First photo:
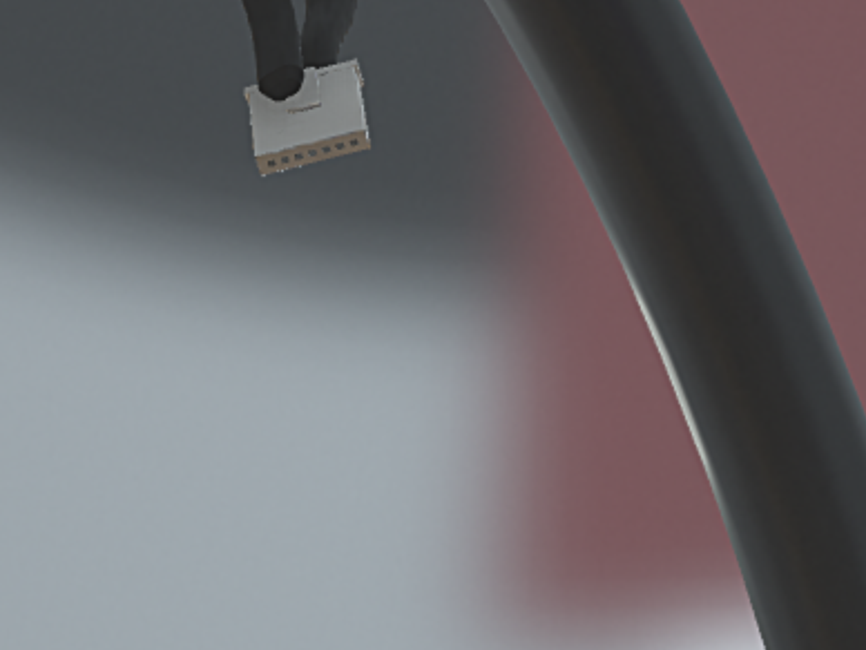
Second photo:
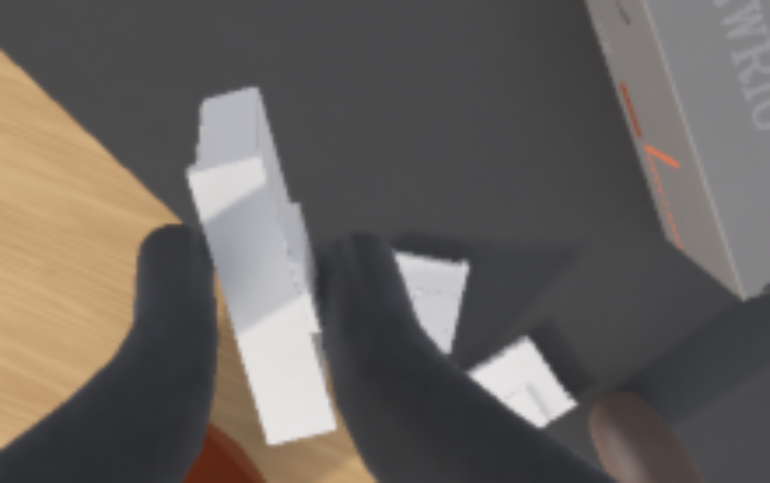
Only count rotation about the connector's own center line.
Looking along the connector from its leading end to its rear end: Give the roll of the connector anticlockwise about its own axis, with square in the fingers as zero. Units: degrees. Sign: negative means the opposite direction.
-18.8
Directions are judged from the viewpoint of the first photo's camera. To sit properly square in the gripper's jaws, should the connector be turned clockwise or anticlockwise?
Anticlockwise
